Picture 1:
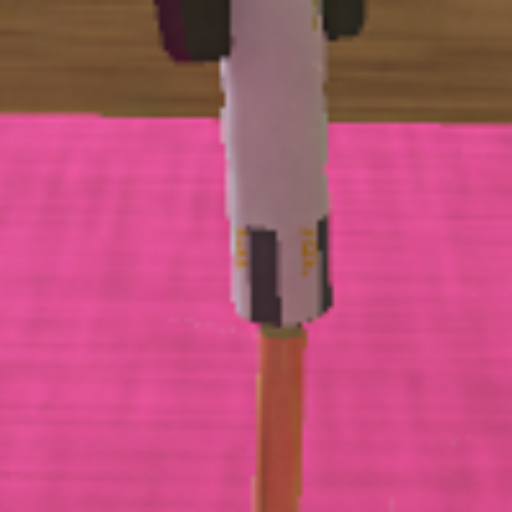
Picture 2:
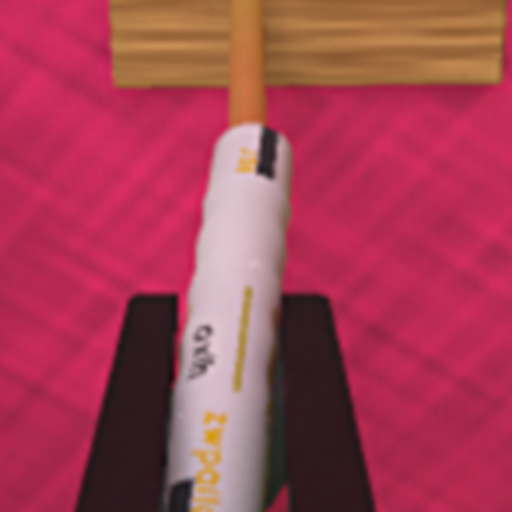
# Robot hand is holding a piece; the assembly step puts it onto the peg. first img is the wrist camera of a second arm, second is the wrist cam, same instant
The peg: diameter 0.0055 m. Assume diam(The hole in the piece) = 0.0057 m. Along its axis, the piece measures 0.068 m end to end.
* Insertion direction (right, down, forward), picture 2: [0.00, -0.42, 0.91]
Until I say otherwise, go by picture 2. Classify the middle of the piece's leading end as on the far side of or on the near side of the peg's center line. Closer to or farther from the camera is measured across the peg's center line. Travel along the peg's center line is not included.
Near side
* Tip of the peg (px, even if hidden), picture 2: (247, 152)
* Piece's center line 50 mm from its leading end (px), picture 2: (219, 425)
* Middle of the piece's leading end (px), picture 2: (253, 156)
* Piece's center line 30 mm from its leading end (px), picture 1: (272, 52)
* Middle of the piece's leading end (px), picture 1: (283, 307)
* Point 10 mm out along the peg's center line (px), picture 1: (284, 247)
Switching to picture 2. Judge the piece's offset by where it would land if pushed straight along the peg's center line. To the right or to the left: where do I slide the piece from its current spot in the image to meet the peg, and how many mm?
To the left, 0.9 mm
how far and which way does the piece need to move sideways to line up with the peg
0.9 mm left
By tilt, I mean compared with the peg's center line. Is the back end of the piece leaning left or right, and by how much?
Left, 4.8°
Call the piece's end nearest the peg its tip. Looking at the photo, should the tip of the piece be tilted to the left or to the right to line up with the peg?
To the left.
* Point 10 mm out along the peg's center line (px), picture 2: (248, 196)
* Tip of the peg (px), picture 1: (282, 330)
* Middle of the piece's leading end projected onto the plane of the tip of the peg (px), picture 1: (282, 326)
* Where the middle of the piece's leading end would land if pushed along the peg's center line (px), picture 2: (253, 146)
